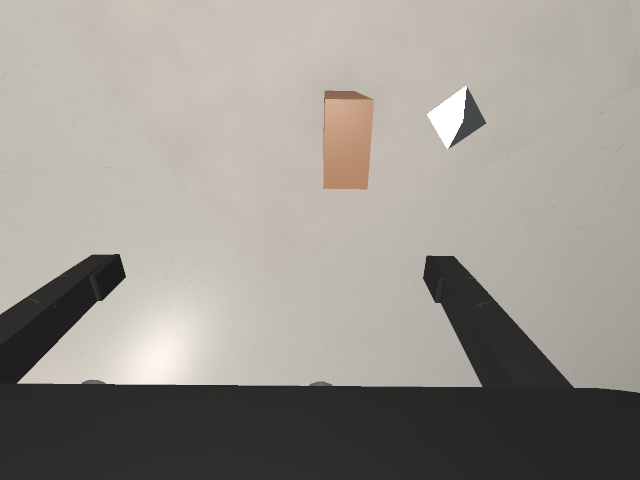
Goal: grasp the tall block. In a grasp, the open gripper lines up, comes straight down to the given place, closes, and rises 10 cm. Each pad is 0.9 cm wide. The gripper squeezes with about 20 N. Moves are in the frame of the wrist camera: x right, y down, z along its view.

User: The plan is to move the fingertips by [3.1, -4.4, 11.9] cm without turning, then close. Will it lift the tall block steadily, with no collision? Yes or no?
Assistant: No
